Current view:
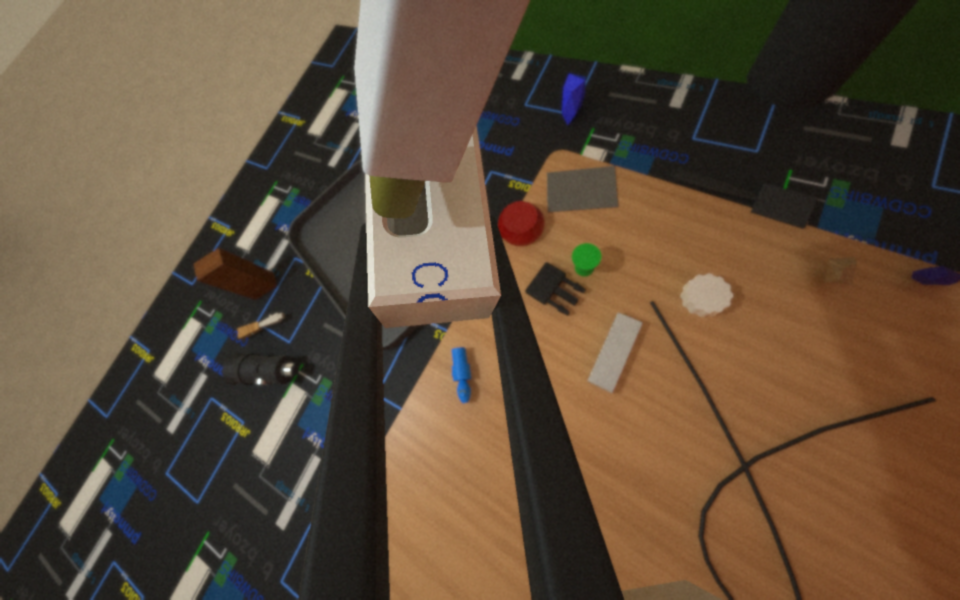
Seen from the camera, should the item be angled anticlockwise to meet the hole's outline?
No

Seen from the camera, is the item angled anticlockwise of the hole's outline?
Yes

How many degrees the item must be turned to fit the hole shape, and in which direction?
3° clockwise

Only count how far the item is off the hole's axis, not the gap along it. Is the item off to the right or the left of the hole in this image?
The left

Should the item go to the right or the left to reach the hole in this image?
The right

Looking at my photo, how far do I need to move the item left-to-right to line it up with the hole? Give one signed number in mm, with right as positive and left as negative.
+3 mm

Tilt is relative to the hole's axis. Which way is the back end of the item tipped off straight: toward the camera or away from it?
The back end is tipped away from the camera.

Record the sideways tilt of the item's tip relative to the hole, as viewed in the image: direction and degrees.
Left, 17°
